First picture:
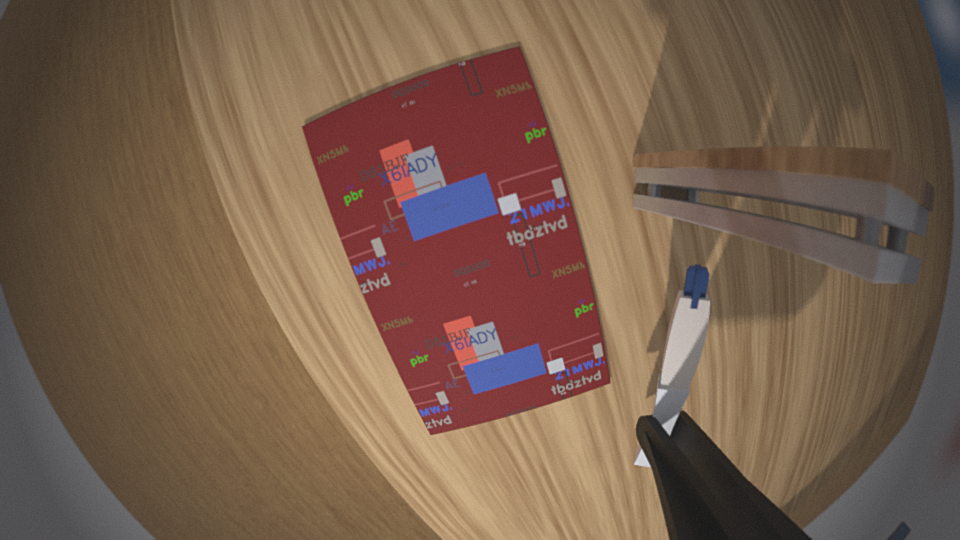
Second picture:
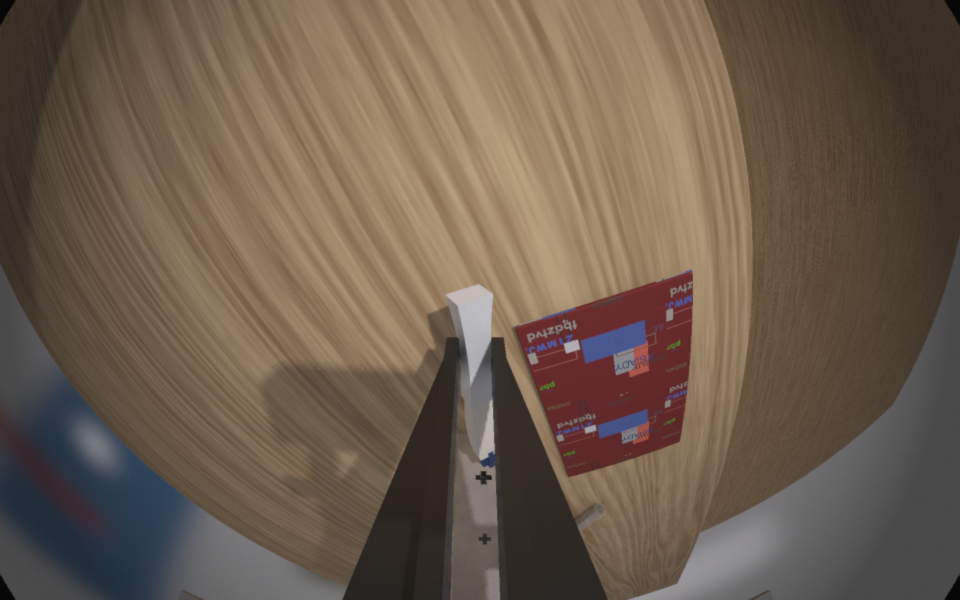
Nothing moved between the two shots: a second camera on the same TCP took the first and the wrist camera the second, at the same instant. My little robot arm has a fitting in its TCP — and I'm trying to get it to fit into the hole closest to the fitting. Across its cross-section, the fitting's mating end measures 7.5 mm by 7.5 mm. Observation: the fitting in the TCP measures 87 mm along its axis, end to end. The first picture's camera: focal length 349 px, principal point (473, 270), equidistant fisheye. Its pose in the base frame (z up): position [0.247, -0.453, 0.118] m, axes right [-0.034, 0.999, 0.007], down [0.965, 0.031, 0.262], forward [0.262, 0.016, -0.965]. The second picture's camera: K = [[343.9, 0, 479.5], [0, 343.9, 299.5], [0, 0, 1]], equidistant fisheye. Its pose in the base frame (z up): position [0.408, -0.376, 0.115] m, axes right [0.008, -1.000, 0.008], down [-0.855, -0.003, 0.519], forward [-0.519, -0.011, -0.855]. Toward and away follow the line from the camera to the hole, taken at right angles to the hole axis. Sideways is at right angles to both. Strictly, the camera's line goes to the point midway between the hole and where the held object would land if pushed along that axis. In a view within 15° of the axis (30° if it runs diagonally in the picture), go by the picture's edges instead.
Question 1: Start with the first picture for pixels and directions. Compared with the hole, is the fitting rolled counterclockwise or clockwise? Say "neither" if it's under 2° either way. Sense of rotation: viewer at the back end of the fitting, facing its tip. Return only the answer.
Counterclockwise

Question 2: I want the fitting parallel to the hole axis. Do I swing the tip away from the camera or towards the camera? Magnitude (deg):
Away, 7°

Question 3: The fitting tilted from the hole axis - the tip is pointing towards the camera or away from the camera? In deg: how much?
Towards, 7°

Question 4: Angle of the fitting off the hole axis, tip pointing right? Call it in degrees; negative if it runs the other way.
-2

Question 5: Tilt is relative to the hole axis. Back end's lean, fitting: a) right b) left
a

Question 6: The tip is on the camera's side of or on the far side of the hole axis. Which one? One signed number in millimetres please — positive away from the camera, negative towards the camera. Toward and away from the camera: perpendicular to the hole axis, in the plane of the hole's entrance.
-1.4

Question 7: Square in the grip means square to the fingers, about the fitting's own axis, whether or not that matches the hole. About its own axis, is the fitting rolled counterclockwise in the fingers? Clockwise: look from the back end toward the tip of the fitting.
Yes

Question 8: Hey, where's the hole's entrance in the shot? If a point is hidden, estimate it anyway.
(710, 222)

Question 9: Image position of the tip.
(698, 267)

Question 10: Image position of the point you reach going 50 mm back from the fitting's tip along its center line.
(670, 395)

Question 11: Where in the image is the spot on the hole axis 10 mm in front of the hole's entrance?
(705, 254)

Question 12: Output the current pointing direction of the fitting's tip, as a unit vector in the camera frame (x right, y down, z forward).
[-0.06, -0.94, -0.33]

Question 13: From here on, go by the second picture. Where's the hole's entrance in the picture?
(483, 477)

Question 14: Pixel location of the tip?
(488, 463)

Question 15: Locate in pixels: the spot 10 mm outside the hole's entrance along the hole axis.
(483, 467)

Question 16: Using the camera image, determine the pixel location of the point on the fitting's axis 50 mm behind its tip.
(479, 384)

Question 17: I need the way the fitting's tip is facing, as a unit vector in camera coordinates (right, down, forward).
[0.09, 0.89, 0.45]

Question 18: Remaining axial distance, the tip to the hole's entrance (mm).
14.2 mm

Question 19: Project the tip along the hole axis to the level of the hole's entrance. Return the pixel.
(487, 477)

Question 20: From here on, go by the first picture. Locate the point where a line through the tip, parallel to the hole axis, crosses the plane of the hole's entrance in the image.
(705, 221)
